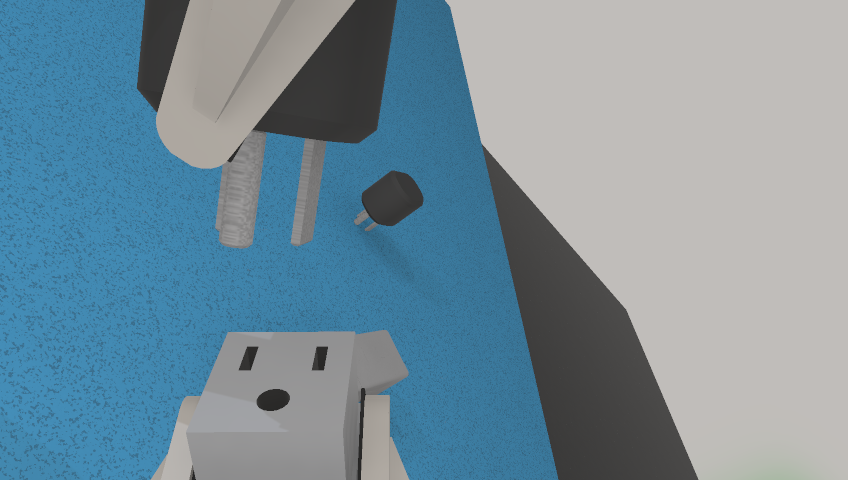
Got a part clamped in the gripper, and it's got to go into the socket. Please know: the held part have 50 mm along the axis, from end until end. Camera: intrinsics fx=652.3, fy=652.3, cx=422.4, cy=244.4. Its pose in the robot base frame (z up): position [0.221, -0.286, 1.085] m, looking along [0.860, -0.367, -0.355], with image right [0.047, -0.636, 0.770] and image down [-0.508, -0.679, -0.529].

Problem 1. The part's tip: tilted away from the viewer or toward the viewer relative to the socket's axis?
Toward
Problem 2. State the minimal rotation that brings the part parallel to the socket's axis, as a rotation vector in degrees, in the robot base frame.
[-8, -12, 15]
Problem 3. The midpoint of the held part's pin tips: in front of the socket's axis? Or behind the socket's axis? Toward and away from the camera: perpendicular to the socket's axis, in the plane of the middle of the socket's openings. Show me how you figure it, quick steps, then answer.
Tip at (251, 240), socket at (279, 376)
Gap along the axis ≈ 25.6 mm
Pushed straight in, it lands at (268, 371)
Its miss has a component of 7.1 px away from the viewer
Scale that way ≈ 3.61 px/mm
Offset = 7.1 / 3.61 = 2.0 mm
Answer: Behind
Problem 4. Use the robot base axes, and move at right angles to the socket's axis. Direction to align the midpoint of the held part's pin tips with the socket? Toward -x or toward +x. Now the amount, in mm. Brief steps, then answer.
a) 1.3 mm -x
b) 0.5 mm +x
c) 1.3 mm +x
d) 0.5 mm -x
Move to the right ≈ 1.8 mm, along [0.31, -0.62, 0.72]
Move away from the viewer ≈ -2.0 mm, along [0.95, 0.17, -0.27]
x: 1.8 × 0.31 + -2.0 × 0.95 = -1.3 mm
Answer: a
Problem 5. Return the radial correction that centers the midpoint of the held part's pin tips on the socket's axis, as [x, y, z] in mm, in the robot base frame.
[-1.3, -1.4, 1.8]
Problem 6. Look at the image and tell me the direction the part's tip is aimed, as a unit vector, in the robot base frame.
[-0.37, -0.61, -0.70]
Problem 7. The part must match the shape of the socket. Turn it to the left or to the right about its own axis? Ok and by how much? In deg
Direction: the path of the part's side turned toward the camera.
12 degrees right
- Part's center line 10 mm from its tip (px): (259, 176)
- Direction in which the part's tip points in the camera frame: [-0.17, 0.97, 0.16]
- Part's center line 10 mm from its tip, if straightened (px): (244, 180)
